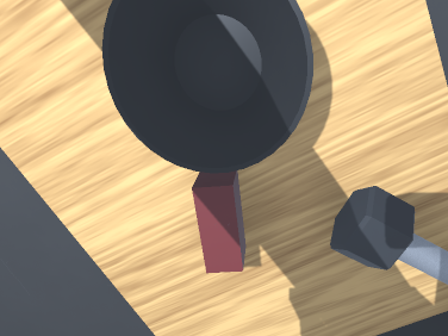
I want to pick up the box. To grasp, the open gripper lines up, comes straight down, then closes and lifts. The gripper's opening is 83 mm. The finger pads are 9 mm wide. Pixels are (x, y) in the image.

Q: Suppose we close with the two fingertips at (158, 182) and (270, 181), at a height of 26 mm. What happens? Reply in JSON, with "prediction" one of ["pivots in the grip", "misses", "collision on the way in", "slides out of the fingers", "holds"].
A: {"prediction": "holds"}
